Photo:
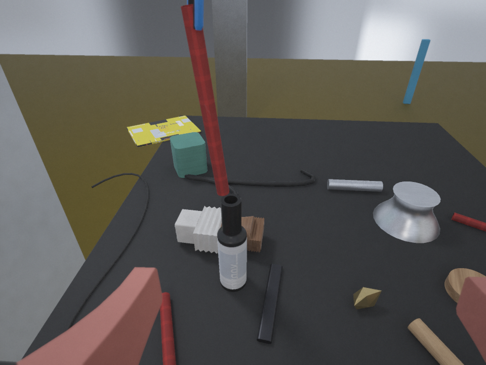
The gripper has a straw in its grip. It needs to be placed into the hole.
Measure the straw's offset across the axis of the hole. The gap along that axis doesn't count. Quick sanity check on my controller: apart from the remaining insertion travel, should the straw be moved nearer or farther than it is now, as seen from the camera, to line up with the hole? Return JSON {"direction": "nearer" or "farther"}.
{"direction": "farther"}

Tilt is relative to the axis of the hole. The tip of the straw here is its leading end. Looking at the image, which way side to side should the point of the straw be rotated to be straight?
Left

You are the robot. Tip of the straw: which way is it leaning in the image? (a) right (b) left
a

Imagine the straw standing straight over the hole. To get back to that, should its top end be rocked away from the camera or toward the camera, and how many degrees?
Away from the camera, 2 degrees.

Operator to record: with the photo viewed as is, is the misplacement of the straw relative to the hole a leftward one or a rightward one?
Leftward

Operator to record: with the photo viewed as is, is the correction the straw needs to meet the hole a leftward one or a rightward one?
Rightward
